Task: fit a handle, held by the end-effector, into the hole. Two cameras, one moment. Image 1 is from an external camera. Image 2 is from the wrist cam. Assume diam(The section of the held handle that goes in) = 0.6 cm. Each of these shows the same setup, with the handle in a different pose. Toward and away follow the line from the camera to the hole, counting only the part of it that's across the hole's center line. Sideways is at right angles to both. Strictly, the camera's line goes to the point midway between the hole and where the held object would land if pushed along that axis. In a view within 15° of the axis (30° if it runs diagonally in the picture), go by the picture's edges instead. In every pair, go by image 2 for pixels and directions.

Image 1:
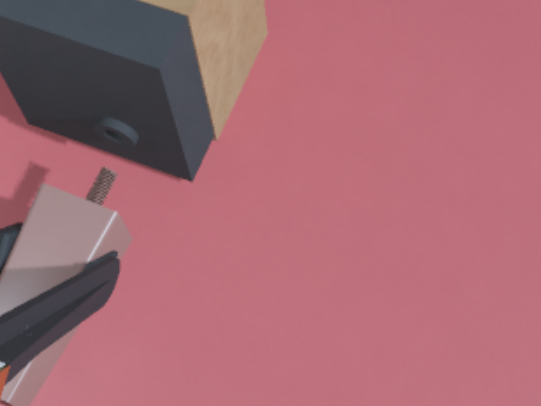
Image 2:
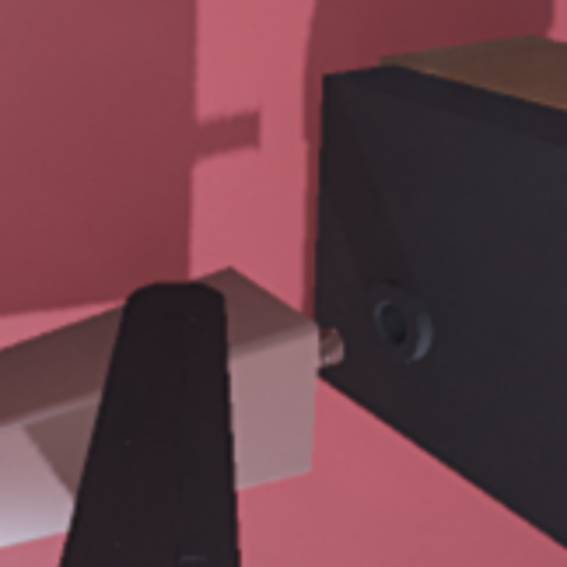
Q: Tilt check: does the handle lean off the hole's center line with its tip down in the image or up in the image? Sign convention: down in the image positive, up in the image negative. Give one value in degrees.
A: 2
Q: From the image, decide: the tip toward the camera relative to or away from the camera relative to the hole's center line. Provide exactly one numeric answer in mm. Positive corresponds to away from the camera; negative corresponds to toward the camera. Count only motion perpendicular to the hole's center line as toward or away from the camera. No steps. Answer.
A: 4.5
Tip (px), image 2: (333, 345)
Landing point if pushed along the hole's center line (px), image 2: (376, 330)
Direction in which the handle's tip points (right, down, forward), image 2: [0.84, -0.12, 0.54]

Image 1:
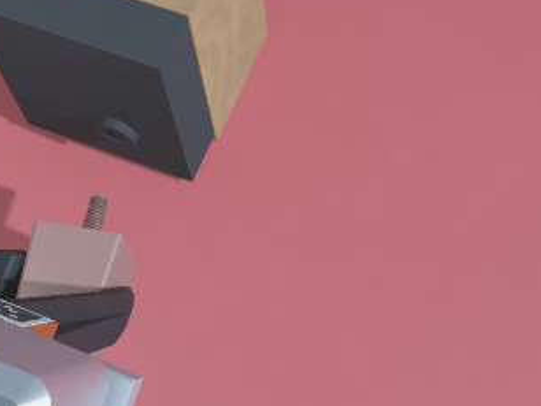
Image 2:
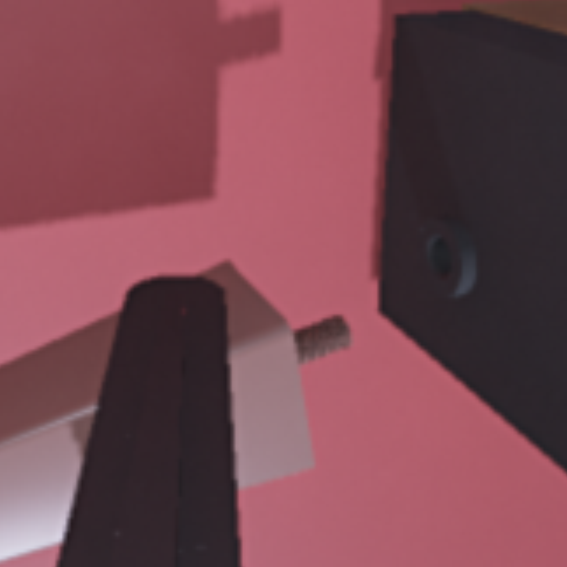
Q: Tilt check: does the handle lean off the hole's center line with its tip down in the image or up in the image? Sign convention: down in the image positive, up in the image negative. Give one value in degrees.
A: -9
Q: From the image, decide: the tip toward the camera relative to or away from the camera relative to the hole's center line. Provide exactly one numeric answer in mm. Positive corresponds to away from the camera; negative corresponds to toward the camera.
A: -1.3
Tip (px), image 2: (344, 330)
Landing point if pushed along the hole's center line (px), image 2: (453, 309)
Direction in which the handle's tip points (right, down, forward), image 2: [0.91, -0.27, 0.32]

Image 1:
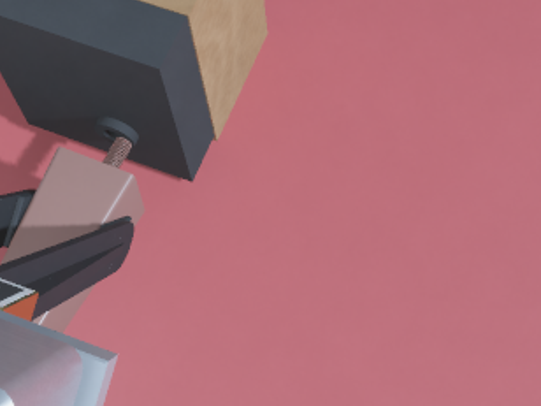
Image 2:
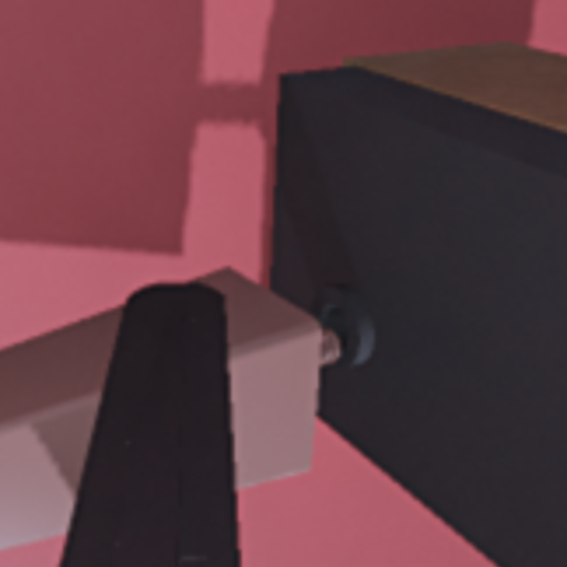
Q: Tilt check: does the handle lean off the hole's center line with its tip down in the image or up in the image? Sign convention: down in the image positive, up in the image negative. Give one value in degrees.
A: -1
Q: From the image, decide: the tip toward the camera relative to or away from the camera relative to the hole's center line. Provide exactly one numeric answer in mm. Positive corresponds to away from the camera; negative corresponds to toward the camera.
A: 2.5
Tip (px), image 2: (329, 344)
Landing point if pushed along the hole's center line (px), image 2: (331, 344)
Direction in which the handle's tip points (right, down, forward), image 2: [0.81, -0.11, 0.57]

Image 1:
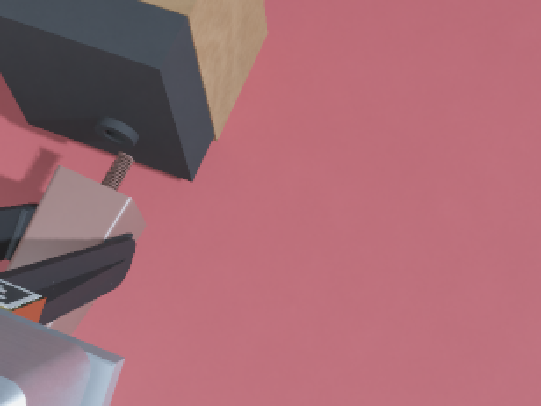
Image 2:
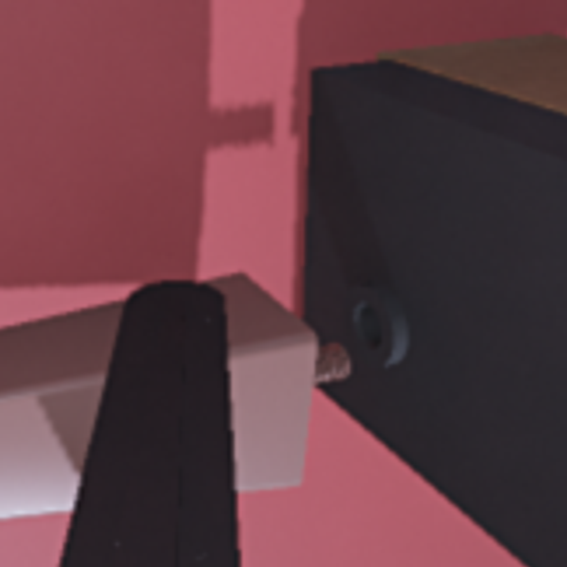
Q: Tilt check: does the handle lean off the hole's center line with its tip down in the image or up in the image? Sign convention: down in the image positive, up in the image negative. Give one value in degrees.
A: 5
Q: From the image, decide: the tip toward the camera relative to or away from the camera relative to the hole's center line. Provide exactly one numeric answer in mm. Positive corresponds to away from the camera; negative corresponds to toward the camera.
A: 4.8
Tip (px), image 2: (340, 361)
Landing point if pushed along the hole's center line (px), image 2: (360, 355)
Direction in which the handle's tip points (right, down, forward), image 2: [0.89, -0.04, 0.46]

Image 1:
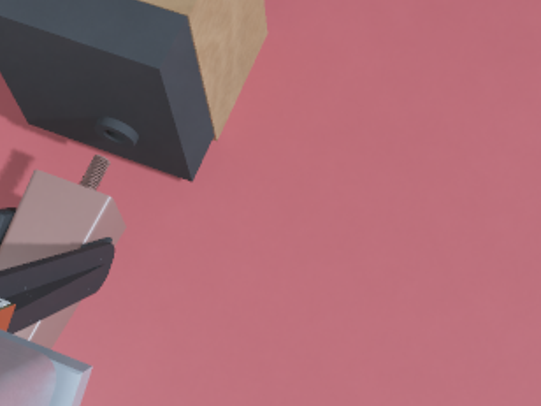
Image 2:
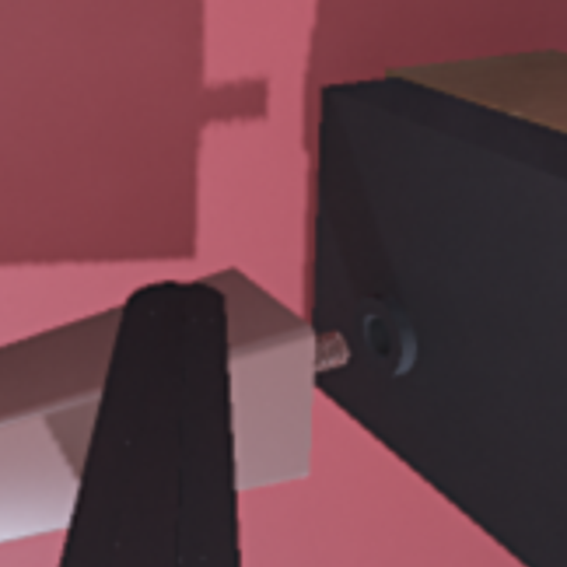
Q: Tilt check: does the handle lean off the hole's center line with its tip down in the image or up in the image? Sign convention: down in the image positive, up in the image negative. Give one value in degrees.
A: 0
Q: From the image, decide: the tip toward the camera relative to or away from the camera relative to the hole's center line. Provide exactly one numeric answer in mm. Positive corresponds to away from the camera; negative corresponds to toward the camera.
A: 0.0
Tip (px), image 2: (338, 347)
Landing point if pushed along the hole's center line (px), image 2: (376, 336)
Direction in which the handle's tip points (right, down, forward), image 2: [0.87, -0.12, 0.48]
